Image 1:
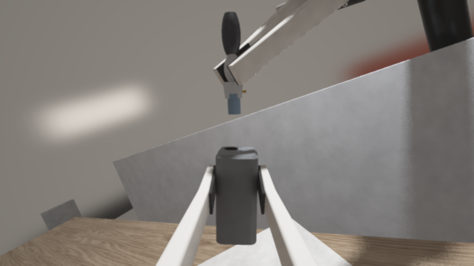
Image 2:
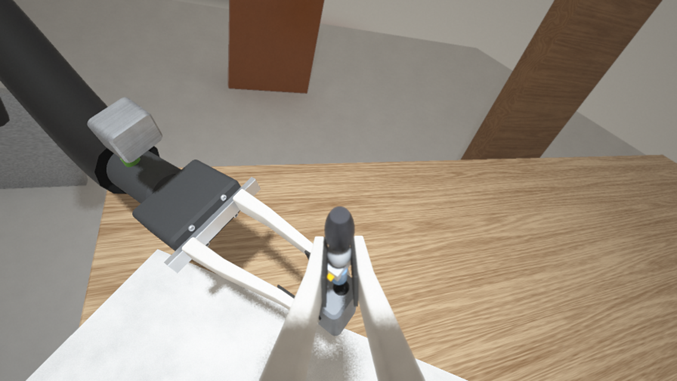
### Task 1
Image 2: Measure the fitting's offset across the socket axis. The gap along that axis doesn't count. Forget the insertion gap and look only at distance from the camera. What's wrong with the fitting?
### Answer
Too close to the camera.

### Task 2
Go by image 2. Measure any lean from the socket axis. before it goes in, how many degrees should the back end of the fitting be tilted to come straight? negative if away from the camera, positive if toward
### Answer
+2.8°

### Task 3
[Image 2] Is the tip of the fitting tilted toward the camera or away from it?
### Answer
toward

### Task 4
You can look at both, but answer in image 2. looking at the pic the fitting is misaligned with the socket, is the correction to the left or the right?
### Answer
to the right

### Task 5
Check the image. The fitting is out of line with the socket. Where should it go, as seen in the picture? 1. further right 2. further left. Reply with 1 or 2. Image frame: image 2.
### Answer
1
